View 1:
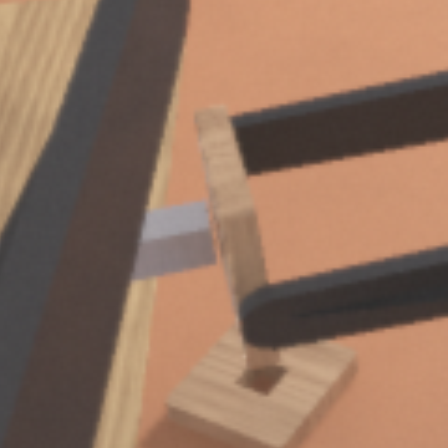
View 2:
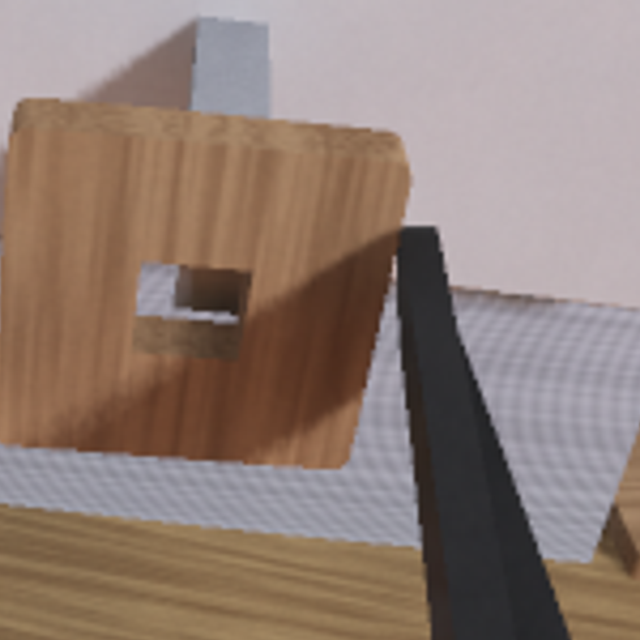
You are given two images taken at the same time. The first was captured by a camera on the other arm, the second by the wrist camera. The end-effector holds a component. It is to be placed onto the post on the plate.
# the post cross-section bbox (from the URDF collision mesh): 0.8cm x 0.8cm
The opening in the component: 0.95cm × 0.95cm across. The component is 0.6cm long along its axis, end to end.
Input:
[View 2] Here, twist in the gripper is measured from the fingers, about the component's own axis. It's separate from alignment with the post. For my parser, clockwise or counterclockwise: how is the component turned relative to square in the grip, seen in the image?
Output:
clockwise
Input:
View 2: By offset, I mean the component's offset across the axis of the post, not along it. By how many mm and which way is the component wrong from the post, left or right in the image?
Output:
2.8 mm left
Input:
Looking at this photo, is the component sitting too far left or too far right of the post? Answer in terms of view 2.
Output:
It's sitting too far left.
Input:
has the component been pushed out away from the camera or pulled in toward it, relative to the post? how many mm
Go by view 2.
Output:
pulled in toward the camera, 0.8 mm
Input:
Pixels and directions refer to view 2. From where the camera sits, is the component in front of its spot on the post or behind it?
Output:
in front
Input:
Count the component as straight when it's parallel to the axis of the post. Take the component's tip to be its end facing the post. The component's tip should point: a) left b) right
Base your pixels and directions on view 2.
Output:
b
